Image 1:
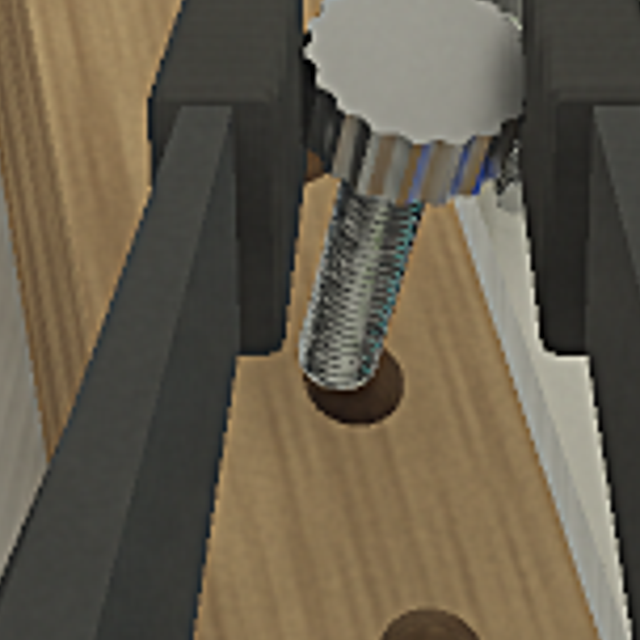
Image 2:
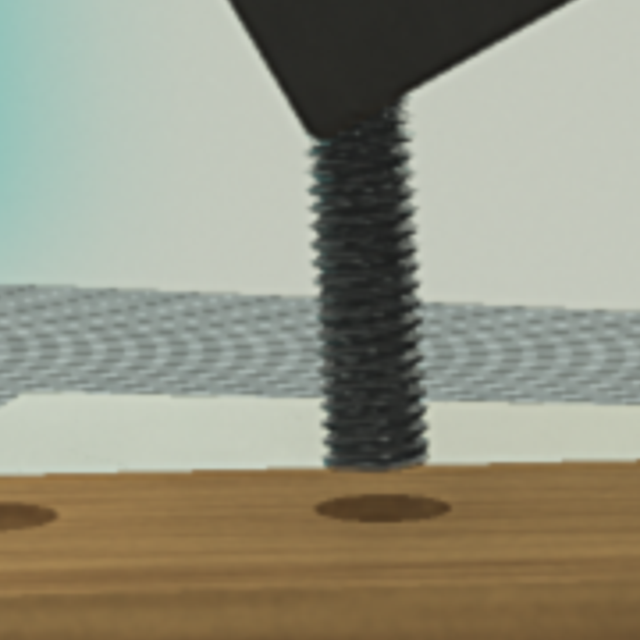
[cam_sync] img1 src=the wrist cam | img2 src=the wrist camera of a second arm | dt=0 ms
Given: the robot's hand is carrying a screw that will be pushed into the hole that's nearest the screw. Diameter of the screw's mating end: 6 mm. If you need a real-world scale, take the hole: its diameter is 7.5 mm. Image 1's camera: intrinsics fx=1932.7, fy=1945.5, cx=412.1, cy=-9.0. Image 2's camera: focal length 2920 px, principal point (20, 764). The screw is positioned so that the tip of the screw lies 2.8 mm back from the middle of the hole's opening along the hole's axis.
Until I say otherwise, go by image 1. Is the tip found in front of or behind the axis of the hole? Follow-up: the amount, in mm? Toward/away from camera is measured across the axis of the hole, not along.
0 mm
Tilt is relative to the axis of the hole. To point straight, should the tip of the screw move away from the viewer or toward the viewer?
away
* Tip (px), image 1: (336, 357)
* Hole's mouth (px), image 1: (354, 380)
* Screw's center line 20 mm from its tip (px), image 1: (386, 178)
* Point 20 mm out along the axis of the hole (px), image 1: (405, 221)
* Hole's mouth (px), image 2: (382, 508)
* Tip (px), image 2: (376, 463)
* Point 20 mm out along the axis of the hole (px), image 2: (384, 137)
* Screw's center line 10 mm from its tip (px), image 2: (366, 278)
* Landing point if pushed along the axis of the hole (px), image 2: (376, 514)
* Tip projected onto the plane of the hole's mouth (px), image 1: (330, 378)
